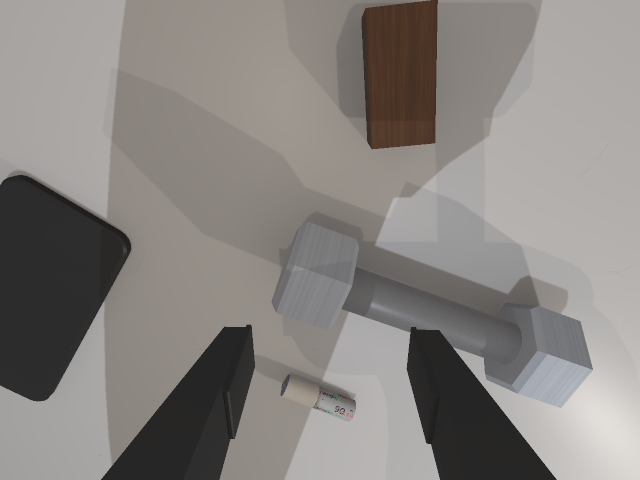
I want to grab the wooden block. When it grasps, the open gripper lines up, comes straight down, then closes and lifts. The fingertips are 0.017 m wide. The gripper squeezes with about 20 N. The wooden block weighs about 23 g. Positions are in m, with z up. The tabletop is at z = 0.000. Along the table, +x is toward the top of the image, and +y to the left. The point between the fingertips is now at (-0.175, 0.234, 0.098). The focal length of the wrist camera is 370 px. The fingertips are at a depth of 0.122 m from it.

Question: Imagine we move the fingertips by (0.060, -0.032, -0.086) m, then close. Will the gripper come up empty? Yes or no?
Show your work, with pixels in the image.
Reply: Open fingertips: (346, 130) and (452, 130)
Their height above the table: 0.012 m
Way in: clear.
The fingers overlap it by 0.012 m from their tips.
Width at the pads: 0.029 m
Once gripped, the pads press on it head-on.
Weight: about 23 g
Center of mass: (397, 80), 0.023 m horizontally from the middle of where it's gripped
The pads can hold that.
Answer: No
